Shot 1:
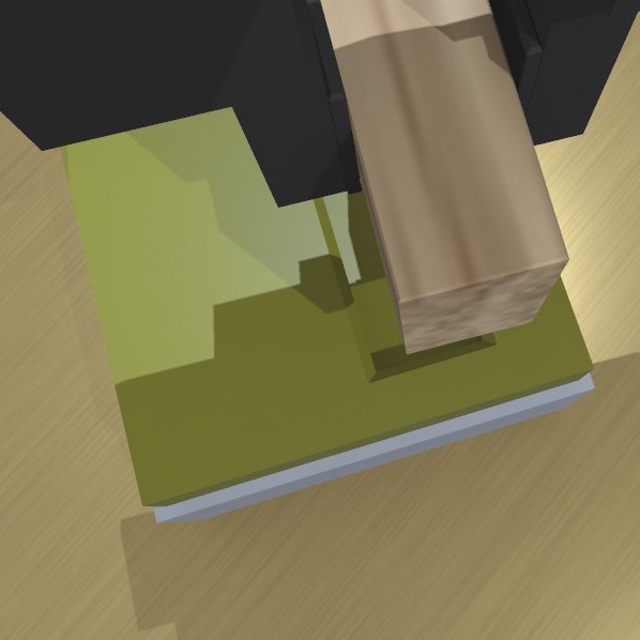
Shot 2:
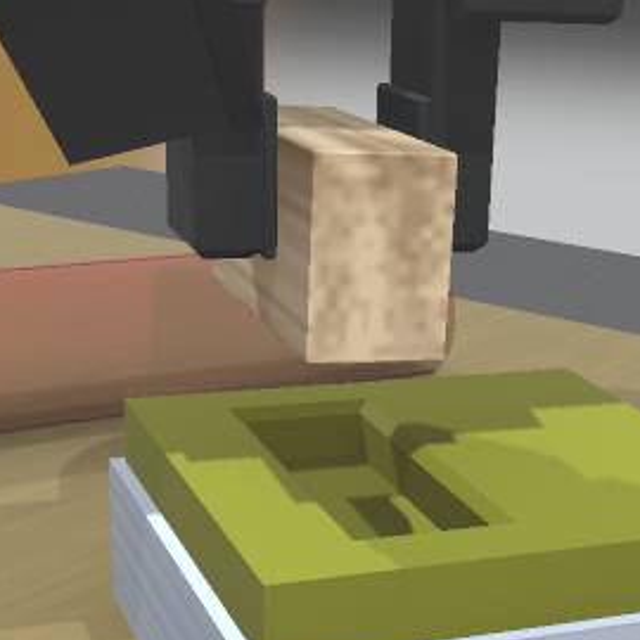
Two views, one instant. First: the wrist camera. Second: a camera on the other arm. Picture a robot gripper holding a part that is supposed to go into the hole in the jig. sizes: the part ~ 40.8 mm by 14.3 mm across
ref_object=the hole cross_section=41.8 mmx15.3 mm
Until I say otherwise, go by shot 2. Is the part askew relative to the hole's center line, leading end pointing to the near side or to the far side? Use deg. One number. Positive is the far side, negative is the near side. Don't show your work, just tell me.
-1

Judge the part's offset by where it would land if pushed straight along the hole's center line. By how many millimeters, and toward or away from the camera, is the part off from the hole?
2 mm away from the camera.

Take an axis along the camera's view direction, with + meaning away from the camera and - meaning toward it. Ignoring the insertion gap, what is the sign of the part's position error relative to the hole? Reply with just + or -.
+

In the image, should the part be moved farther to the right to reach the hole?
Yes

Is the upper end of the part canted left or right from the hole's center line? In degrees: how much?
1 degree right

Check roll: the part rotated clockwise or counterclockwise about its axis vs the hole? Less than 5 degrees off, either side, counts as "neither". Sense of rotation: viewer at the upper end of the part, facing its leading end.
neither

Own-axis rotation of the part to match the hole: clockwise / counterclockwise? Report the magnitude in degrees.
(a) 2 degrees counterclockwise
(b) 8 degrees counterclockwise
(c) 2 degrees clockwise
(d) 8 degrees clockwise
a

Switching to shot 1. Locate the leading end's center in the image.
(422, 172)

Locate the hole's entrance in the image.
(385, 215)

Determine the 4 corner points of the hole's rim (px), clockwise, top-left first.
(293, 100), (394, 72), (483, 337), (375, 370)

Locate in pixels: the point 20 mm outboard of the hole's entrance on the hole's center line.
(377, 135)

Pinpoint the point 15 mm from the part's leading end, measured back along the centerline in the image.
(420, 94)

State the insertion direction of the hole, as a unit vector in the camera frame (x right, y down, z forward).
[0.00, 0.18, 0.98]

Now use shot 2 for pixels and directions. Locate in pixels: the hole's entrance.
(360, 460)

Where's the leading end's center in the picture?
(317, 316)

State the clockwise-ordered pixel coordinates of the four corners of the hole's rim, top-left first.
(243, 411), (359, 402), (498, 519), (360, 534)

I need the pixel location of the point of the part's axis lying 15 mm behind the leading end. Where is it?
(323, 177)

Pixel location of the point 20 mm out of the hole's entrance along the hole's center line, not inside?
(365, 285)

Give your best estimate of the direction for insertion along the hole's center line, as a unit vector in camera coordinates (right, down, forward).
[-0.05, 0.92, 0.39]

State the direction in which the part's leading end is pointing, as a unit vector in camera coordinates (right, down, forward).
[-0.07, 0.93, 0.37]

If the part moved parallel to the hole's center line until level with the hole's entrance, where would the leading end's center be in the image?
(315, 453)

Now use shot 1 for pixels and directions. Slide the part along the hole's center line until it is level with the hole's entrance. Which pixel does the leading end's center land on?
(421, 229)

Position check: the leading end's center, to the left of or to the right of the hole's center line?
Right
